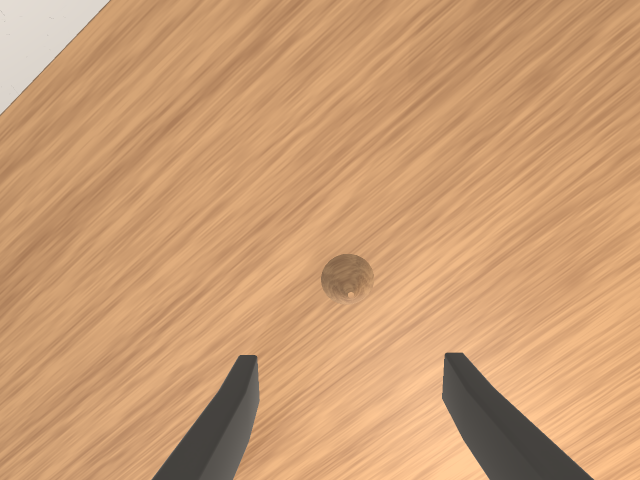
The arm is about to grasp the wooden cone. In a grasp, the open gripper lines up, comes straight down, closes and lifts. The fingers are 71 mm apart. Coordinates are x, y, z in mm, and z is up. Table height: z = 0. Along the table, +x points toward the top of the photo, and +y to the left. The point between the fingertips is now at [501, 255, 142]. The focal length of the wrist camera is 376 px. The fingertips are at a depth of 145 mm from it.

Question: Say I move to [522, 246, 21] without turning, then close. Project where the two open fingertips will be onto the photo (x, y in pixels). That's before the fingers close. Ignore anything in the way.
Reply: [299, 251] and [402, 250]

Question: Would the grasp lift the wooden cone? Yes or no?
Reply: No

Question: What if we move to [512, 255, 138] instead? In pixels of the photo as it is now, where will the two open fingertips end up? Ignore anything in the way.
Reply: [259, 350] and [442, 348]

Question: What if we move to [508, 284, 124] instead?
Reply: [196, 342] and [362, 339]

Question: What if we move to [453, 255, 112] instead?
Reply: [271, 433] and [417, 432]

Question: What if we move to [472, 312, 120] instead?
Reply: [144, 409] and [299, 407]
